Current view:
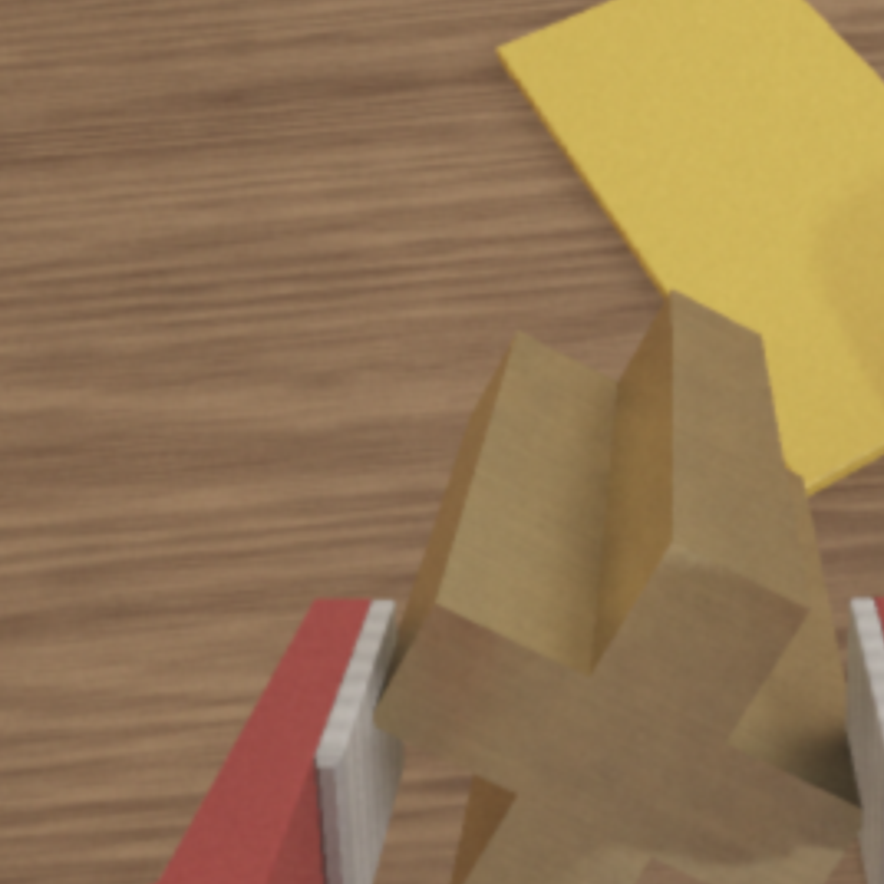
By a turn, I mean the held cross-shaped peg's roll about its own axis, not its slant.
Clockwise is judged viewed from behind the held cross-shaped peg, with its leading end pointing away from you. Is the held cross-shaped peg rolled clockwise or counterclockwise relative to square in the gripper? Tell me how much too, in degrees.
29 degrees clockwise
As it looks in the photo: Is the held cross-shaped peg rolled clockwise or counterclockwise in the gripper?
Clockwise
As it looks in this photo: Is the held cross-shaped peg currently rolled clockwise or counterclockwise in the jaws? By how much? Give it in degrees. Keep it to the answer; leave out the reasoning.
29 degrees clockwise
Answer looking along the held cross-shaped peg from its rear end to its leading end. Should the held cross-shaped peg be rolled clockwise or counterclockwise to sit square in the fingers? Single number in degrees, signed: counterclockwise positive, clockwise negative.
29
